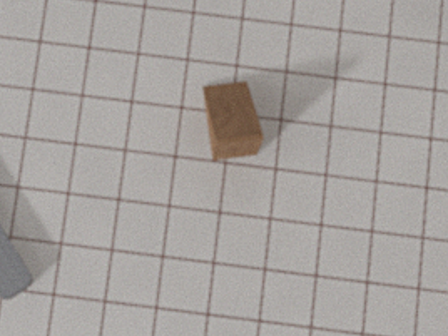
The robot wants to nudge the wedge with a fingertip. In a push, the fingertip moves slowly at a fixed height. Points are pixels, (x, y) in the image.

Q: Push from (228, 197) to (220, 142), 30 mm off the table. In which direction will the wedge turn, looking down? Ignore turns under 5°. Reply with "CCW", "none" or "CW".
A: CW
